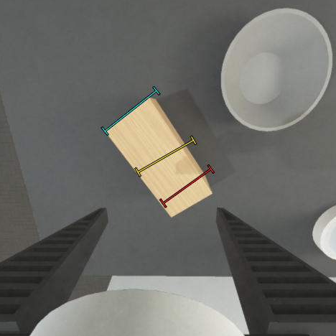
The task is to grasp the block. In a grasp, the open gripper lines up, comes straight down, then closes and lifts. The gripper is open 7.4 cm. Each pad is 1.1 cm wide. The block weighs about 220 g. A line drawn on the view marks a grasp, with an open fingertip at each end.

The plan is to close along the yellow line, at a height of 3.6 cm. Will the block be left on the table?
No
